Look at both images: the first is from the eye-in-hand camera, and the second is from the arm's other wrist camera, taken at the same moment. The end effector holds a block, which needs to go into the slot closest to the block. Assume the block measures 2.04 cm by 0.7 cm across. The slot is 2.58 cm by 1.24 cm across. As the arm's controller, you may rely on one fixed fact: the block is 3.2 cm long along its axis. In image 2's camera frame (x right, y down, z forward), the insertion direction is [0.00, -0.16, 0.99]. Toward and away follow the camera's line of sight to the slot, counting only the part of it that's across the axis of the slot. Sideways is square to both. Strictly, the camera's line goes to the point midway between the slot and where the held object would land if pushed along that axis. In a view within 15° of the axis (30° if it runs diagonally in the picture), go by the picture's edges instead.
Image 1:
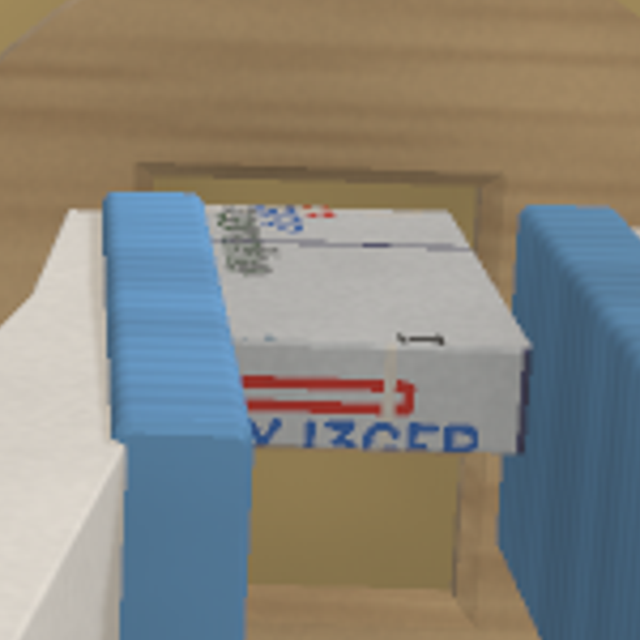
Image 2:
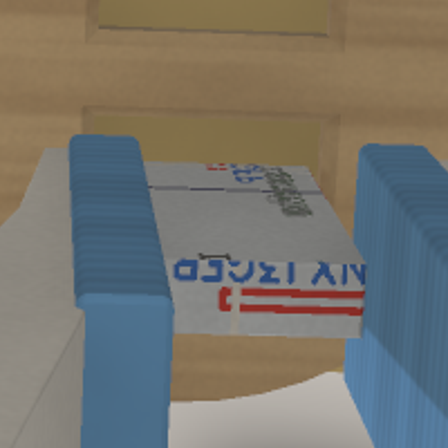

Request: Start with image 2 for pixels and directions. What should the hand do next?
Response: It's lined up and straight, so push it straight in.
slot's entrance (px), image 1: (315, 263)
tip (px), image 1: (313, 250)
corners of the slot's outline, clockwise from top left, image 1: (153, 181), (485, 191), (475, 344), (147, 334)
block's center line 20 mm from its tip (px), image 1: (344, 336)
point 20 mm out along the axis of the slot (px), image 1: (347, 349)
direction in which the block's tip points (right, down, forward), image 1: [0.00, -0.16, 0.99]
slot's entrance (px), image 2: (208, 175)
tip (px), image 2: (212, 193)
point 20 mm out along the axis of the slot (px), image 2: (229, 235)
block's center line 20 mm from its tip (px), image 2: (235, 255)
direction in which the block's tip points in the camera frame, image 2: [-0.01, -0.16, 0.99]
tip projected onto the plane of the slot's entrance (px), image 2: (211, 189)
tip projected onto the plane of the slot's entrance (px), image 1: (311, 244)
